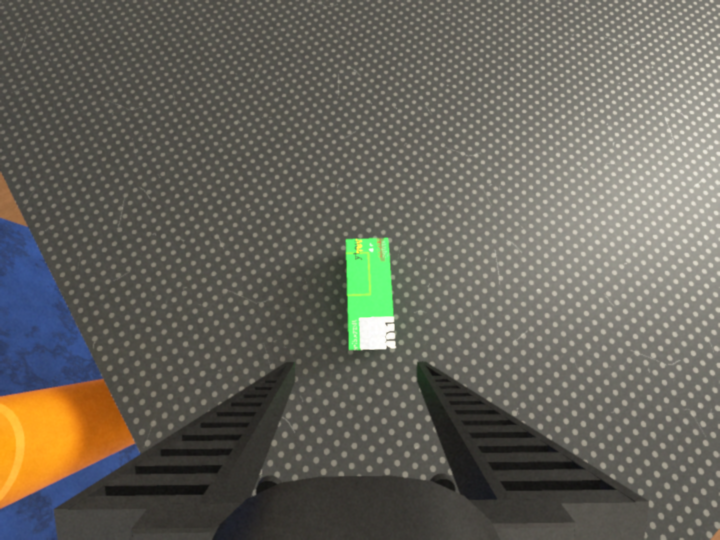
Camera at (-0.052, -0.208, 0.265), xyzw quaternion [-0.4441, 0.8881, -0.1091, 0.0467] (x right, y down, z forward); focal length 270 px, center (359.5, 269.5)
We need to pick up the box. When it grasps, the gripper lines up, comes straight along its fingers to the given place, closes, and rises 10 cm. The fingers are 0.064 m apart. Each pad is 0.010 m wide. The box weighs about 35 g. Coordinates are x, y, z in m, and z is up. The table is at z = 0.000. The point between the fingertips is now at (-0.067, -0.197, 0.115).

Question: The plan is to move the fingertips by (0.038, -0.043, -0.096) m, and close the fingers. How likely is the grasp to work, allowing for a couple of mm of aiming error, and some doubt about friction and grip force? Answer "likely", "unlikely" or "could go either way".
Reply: likely
